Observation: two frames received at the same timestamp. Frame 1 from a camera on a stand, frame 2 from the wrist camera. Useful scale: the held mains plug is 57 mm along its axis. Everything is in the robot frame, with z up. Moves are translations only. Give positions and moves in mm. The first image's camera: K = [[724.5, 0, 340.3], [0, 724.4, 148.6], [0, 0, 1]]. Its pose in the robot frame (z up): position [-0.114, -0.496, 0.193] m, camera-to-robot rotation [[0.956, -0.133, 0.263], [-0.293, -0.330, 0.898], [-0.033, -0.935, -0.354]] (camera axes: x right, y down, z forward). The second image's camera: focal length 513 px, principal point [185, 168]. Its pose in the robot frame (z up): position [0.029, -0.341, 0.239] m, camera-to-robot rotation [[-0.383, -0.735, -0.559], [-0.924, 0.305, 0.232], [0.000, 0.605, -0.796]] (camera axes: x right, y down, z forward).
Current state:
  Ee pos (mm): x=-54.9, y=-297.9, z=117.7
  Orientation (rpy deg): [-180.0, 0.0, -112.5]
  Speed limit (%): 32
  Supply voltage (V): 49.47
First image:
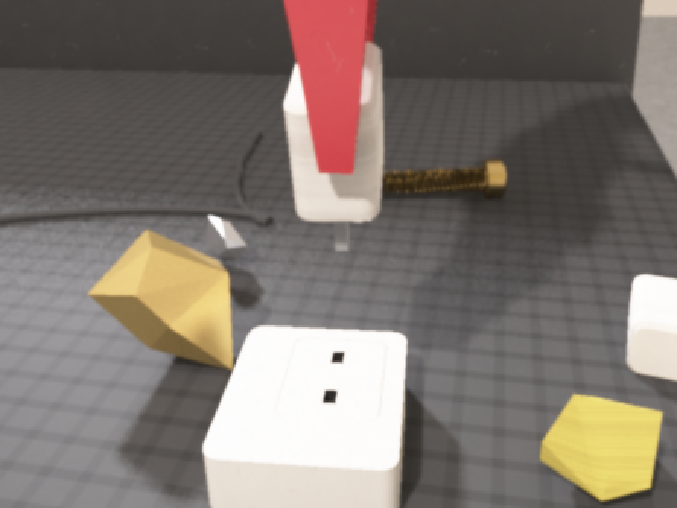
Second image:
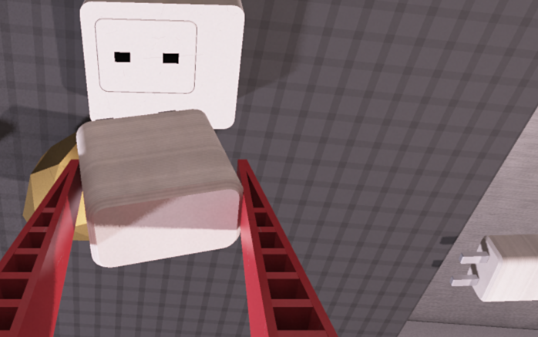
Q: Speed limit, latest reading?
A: 32%
